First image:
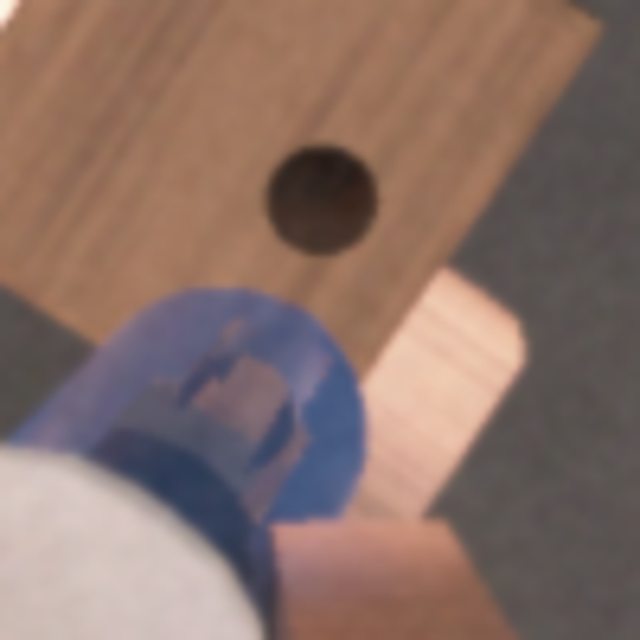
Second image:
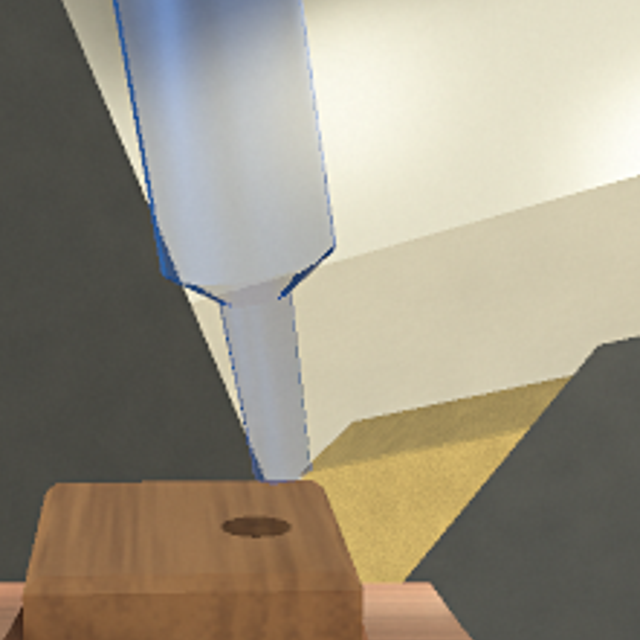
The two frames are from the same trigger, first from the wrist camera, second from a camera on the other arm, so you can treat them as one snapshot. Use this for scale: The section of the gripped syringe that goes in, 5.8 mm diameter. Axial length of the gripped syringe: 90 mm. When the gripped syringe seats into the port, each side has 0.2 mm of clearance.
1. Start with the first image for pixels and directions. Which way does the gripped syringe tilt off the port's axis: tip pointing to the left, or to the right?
Right

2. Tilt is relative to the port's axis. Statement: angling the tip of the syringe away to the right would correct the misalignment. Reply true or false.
false

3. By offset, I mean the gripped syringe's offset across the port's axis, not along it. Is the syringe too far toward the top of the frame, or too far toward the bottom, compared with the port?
Too far toward the bottom

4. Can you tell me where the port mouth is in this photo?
(322, 200)

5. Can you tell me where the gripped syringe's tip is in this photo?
(284, 346)

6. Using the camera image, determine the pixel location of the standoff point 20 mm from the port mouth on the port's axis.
(344, 273)

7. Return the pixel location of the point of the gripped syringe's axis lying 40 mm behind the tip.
(132, 554)

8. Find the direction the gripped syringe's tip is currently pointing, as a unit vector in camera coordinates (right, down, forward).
[0.21, -0.19, 0.96]

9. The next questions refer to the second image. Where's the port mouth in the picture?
(256, 526)

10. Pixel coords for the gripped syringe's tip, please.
(283, 472)

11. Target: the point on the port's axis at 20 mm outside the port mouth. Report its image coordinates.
(257, 297)

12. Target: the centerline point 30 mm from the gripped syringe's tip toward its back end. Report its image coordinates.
(224, 103)

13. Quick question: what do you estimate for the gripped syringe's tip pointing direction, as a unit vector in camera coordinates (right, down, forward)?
[0.16, 0.92, 0.36]

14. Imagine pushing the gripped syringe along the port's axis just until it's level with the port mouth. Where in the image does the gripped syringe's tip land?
(282, 550)

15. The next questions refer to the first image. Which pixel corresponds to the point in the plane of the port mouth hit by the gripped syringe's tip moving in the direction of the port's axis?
(279, 320)

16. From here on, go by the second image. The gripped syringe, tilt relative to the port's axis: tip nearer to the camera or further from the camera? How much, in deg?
Further, 7°

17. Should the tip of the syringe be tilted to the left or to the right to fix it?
The tip should be tilted to the left.

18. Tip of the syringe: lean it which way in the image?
Left
